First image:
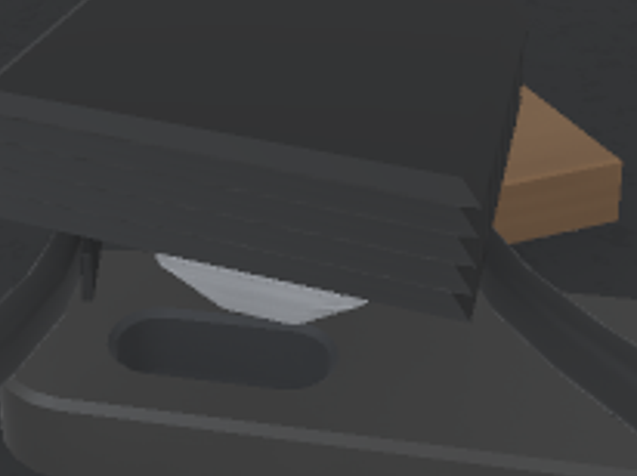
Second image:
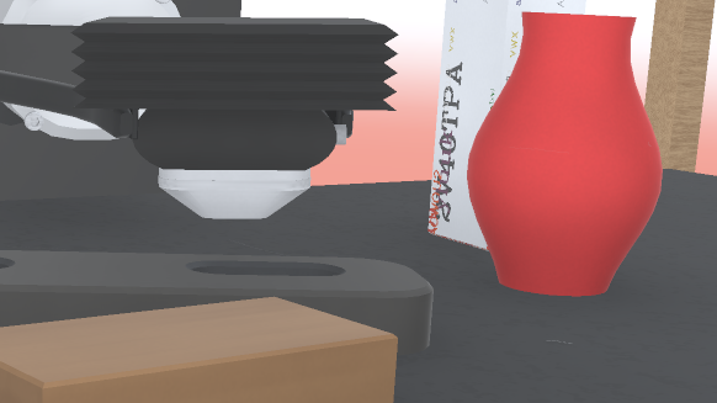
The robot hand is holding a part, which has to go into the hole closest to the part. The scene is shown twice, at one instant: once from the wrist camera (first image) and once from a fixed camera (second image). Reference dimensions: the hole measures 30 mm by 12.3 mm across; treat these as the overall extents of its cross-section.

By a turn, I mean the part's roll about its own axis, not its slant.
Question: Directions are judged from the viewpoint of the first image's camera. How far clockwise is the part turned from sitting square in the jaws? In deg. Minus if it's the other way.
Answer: 20
